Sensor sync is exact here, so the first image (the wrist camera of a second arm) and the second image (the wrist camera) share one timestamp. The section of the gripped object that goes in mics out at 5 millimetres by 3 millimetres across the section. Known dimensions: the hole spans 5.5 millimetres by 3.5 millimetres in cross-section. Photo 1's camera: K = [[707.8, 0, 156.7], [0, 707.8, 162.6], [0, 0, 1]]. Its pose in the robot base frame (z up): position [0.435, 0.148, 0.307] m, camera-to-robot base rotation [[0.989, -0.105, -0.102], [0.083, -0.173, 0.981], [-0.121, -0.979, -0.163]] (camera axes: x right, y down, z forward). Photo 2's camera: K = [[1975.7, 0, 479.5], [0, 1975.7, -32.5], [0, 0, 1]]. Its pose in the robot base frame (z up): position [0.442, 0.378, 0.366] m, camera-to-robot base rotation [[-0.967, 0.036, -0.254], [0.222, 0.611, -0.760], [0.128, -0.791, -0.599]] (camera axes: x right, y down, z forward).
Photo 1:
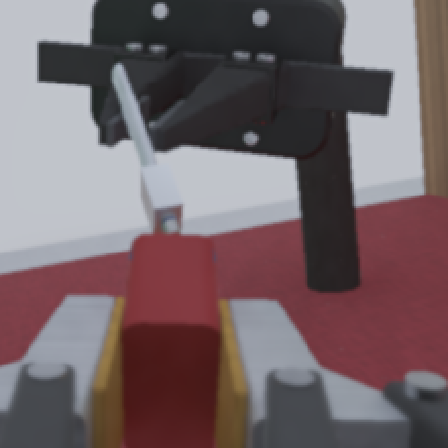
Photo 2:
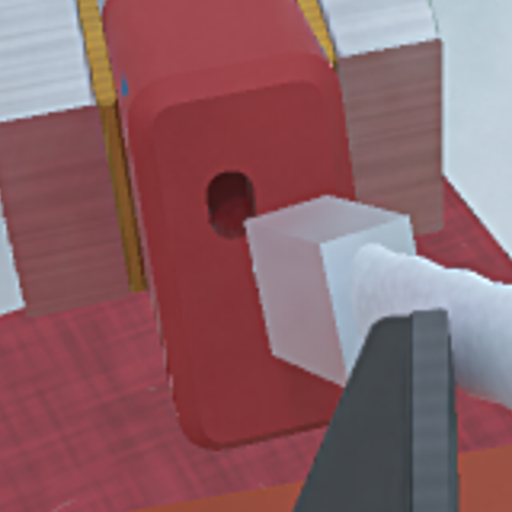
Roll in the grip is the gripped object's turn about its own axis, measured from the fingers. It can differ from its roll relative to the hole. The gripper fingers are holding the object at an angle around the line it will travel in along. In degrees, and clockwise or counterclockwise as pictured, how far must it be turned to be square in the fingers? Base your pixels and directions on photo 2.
8 degrees, clockwise
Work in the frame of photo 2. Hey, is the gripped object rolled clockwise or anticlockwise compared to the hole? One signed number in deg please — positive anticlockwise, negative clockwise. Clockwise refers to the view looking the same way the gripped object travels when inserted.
0
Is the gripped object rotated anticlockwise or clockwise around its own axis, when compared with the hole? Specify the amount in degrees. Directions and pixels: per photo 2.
0 degrees
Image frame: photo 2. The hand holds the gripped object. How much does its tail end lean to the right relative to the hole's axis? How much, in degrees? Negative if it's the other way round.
18
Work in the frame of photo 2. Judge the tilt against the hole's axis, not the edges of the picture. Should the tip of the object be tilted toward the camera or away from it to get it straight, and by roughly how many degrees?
Toward the camera, 11°
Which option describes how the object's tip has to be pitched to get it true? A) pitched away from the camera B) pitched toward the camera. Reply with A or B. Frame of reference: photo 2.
B
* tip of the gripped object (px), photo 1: (174,238)
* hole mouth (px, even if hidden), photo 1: (180,272)
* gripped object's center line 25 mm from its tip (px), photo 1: (145,155)
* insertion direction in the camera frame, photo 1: [-0.03, 0.51, -0.86]
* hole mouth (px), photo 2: (231,205)
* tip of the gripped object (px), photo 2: (272,264)
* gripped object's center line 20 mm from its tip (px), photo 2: (402,310)
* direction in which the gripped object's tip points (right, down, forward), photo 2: [-0.48, 0.00, 0.88]
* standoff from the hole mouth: 10.5 mm
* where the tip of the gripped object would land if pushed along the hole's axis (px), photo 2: (249,202)
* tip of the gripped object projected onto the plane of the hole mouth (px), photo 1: (173,272)
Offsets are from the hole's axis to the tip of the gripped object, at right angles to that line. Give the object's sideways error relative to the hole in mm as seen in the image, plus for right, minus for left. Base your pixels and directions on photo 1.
-1.3 mm
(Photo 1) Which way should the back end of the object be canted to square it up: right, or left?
It should be canted right.
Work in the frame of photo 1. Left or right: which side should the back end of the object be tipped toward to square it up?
Right
